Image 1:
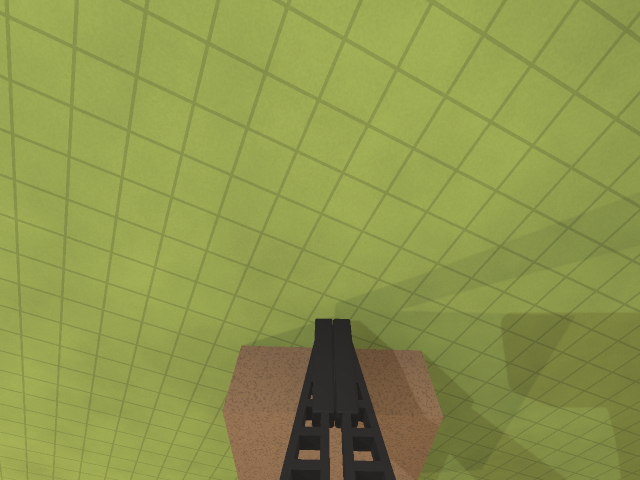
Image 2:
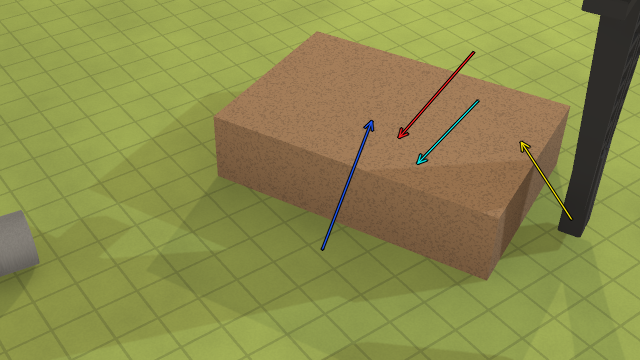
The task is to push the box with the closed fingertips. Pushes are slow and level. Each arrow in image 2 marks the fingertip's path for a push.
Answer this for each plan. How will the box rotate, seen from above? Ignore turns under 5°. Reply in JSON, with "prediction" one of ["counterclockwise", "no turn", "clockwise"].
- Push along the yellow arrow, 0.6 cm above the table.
{"prediction": "counterclockwise"}
